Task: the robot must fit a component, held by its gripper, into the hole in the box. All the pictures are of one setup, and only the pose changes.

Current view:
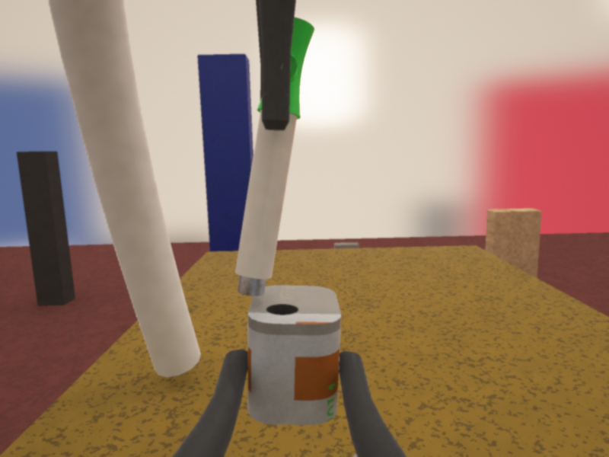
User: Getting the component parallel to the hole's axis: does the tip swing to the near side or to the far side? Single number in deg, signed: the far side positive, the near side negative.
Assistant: +5
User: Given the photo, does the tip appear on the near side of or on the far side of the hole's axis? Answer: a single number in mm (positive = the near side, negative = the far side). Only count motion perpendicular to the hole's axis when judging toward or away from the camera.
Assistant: -7
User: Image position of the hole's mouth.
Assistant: [282, 309]
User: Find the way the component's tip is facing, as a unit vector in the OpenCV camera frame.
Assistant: [-0.16, 0.98, 0.06]

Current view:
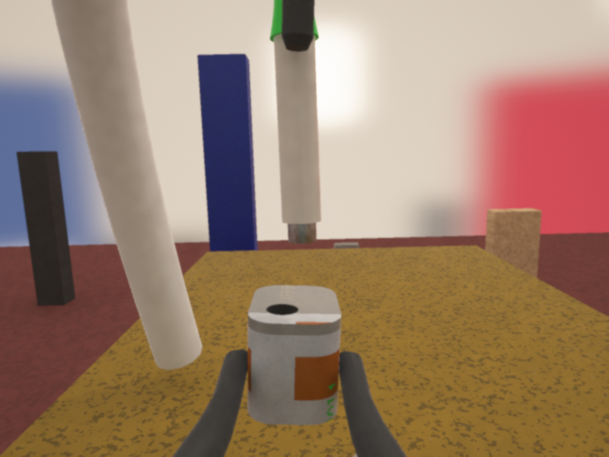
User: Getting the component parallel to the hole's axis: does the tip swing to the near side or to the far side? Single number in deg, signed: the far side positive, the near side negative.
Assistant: +1
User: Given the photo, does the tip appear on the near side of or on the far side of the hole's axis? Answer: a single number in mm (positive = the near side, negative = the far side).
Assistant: -1
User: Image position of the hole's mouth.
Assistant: [282, 309]
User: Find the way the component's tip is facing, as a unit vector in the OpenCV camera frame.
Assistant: [0.04, 0.99, 0.15]

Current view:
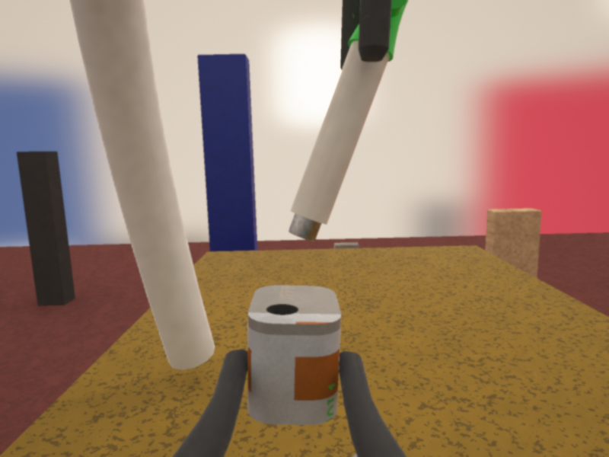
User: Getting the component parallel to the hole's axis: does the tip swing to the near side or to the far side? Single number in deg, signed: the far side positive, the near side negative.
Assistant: +4
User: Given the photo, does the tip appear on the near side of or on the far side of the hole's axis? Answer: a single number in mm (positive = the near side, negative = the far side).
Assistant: -1
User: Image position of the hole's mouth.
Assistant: [282, 309]
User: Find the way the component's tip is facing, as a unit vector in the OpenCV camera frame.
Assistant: [-0.35, 0.93, 0.07]
